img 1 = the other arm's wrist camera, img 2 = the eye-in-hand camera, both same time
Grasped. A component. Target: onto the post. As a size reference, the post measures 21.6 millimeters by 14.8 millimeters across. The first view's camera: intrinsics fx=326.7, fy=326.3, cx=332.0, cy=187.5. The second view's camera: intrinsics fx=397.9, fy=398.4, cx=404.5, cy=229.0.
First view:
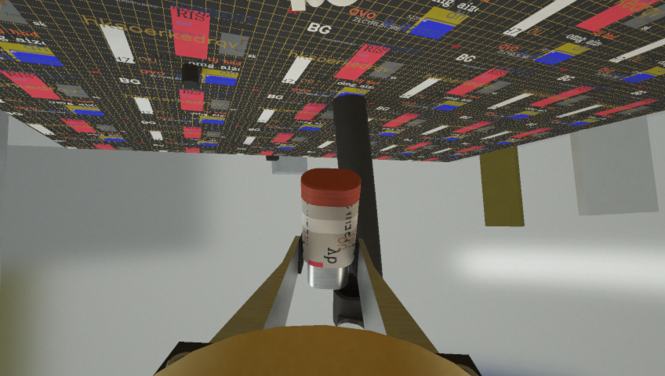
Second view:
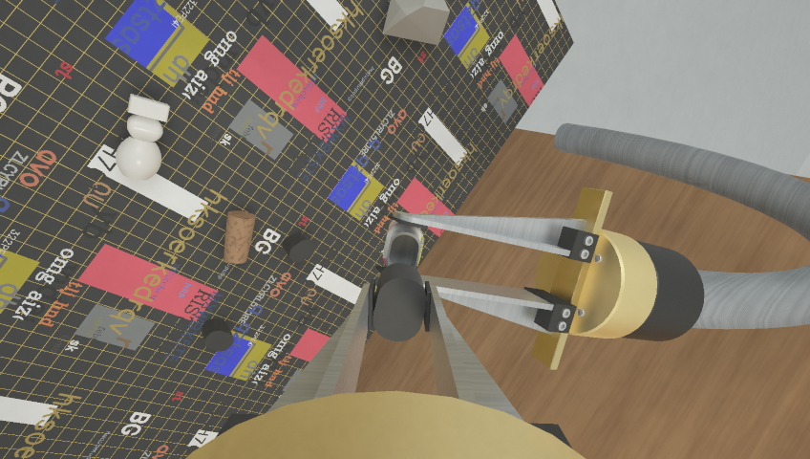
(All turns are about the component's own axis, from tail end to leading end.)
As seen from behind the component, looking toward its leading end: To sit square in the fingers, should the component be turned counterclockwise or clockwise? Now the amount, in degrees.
Counterclockwise, 10.7°

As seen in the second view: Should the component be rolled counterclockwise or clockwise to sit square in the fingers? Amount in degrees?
Counterclockwise, 10.7°

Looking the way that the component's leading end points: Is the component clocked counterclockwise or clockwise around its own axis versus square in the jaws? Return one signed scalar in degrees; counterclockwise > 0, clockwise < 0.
-10.7
